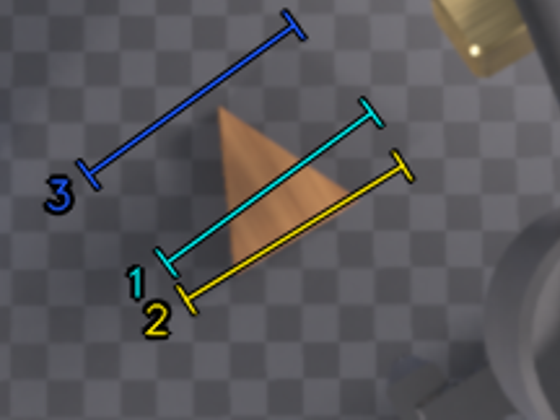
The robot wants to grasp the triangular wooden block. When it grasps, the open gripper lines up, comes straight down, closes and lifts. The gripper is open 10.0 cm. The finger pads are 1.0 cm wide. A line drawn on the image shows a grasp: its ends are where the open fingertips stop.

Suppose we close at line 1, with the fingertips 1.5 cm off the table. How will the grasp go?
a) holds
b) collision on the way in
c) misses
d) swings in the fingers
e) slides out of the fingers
a
